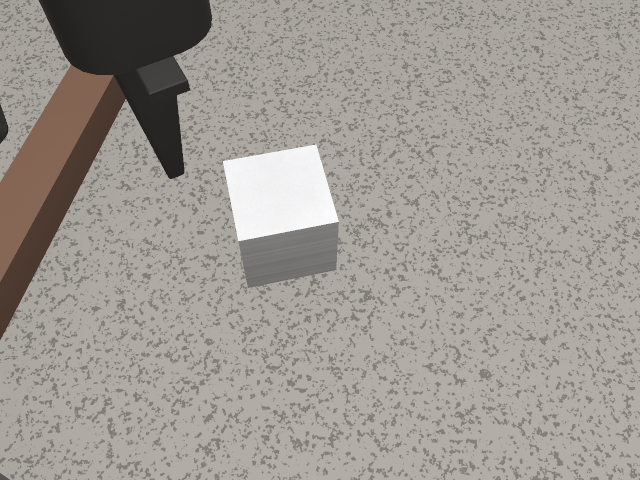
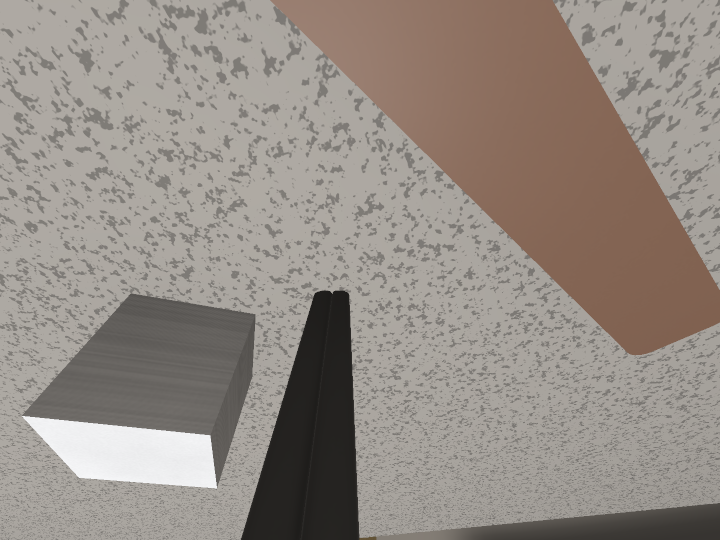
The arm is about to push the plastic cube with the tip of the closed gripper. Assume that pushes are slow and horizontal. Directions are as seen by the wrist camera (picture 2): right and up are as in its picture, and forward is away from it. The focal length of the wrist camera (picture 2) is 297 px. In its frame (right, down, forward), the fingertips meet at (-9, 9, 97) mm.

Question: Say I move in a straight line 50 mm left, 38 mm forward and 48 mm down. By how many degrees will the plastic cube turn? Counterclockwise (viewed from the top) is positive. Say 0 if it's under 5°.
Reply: -18
